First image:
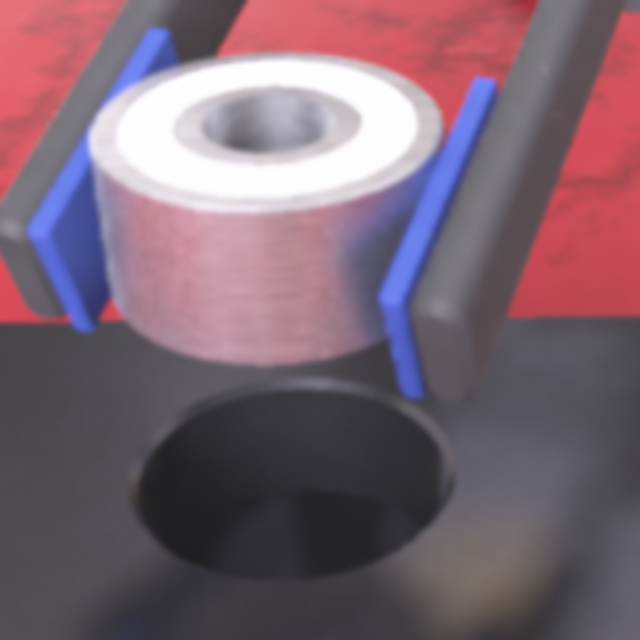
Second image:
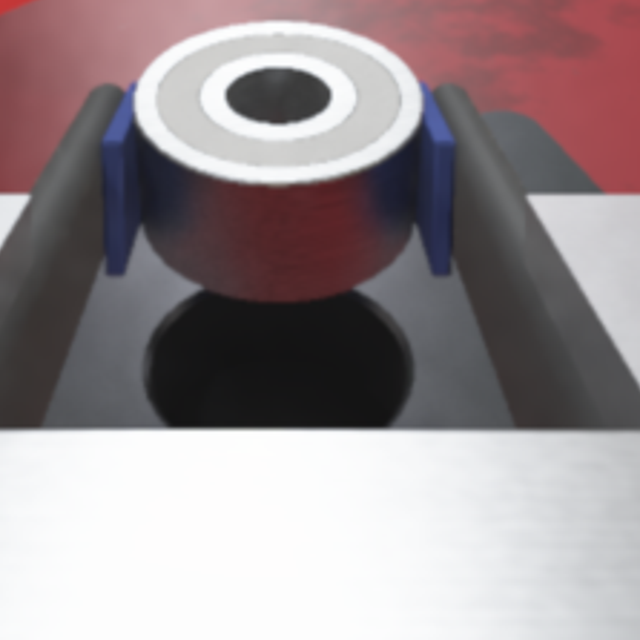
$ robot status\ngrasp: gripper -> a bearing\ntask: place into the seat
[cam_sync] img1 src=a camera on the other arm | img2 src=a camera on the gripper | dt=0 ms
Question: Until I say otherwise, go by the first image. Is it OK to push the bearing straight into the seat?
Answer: Yes. It's lined up and straight, so push it straight in.
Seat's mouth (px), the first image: (293, 471)
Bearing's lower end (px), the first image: (278, 271)
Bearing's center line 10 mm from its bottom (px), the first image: (272, 185)
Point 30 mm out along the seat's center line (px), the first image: (276, 240)
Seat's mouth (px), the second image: (278, 362)
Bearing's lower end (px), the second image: (278, 207)
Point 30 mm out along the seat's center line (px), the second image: (278, 184)
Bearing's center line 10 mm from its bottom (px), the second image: (278, 142)
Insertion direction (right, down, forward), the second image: [0.00, 0.85, 0.52]
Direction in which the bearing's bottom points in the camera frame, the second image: [0.00, 0.85, 0.52]
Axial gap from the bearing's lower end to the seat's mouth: 26.3 mm
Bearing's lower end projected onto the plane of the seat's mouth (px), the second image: (278, 362)
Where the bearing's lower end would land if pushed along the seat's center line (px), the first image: (293, 471)
